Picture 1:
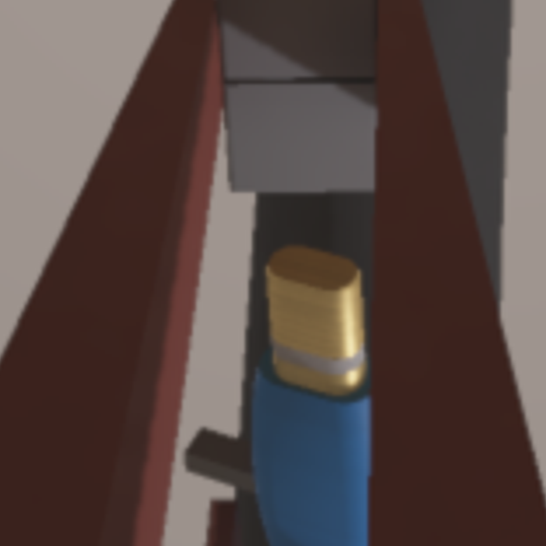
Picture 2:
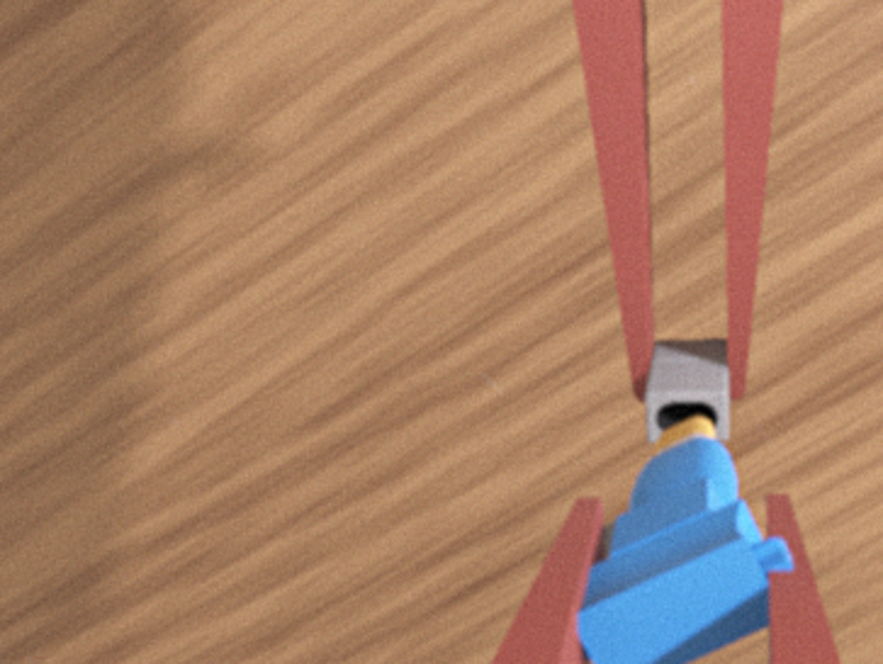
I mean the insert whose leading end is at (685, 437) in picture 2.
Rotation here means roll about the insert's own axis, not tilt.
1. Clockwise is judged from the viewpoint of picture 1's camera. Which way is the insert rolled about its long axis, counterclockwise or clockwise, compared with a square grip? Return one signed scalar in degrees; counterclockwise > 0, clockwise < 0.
-24

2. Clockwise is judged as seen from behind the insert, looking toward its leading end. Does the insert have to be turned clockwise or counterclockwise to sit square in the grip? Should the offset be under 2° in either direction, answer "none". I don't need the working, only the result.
clockwise

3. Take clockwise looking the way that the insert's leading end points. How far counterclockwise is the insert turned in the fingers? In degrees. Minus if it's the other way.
+24

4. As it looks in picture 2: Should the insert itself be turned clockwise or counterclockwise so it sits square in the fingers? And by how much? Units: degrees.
24° clockwise

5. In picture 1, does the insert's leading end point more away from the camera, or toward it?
toward
